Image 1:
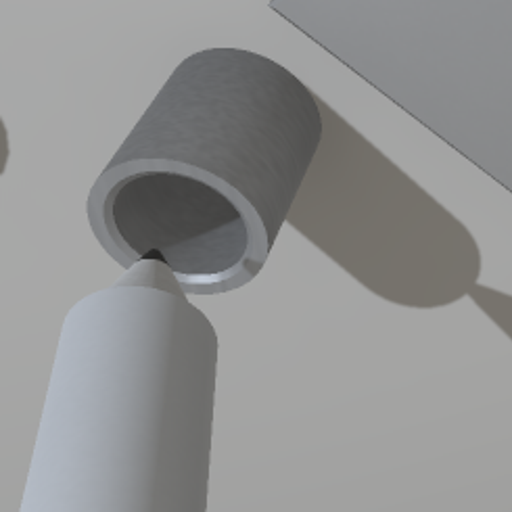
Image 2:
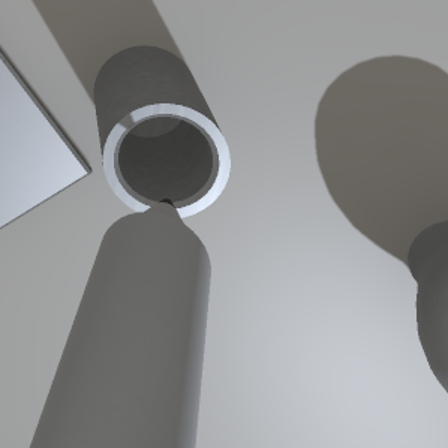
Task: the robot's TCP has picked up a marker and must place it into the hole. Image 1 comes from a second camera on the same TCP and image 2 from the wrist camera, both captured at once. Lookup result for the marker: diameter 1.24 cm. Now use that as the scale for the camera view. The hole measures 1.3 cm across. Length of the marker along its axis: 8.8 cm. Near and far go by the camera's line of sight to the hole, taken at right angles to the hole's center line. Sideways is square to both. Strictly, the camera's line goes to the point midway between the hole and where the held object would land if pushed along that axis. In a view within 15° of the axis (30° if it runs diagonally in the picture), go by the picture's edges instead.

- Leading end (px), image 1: (154, 254)
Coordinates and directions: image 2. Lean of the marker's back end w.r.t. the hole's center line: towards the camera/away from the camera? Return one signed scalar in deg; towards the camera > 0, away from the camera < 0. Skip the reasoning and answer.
4
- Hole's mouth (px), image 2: (165, 161)
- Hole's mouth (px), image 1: (179, 229)
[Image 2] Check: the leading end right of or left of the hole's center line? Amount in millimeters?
1 mm left
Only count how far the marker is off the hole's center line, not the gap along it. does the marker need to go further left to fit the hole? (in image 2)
no
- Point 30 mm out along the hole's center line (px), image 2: (200, 273)
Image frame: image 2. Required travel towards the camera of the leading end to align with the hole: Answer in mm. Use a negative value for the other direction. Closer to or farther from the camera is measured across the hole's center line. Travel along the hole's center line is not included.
2
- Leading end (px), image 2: (167, 202)
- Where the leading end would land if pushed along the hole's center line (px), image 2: (159, 175)
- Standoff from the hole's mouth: 9 mm
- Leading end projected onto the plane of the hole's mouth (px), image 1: (179, 212)
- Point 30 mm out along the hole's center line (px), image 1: (86, 391)
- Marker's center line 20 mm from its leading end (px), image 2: (150, 276)
